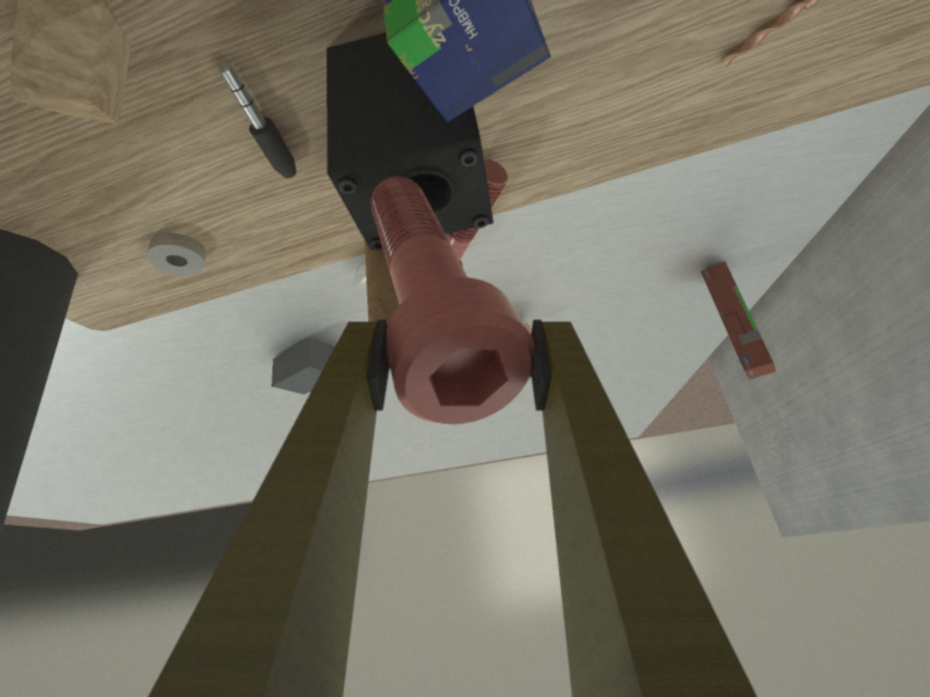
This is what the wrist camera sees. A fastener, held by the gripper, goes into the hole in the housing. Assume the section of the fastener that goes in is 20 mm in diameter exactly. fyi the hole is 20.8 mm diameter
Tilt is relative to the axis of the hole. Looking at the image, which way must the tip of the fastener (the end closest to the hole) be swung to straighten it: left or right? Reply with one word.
right

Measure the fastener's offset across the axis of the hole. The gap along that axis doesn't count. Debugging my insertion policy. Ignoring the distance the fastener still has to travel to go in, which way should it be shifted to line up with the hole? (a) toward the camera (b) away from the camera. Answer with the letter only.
b

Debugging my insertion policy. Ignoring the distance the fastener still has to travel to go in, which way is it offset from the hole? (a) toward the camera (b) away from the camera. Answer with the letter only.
a

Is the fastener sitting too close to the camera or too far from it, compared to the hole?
Too close

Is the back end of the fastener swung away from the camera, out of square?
No

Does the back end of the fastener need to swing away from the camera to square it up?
Yes

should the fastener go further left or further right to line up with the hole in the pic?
further right

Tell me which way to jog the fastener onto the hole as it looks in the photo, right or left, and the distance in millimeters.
Right, 11 millimeters

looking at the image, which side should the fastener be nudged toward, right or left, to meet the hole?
right
